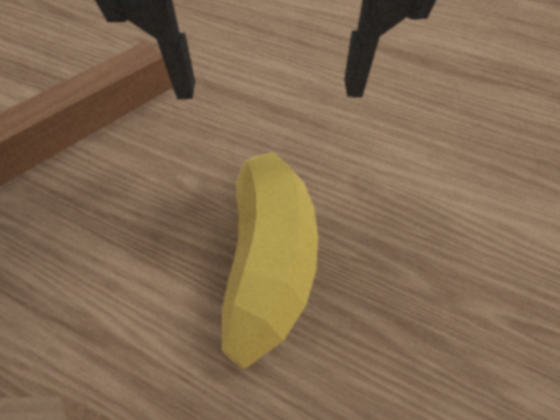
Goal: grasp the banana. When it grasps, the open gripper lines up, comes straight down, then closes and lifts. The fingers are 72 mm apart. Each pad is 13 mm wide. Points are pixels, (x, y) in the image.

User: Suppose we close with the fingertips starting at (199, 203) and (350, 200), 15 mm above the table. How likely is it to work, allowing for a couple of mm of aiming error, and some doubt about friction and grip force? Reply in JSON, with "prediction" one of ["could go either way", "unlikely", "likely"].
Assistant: {"prediction": "could go either way"}
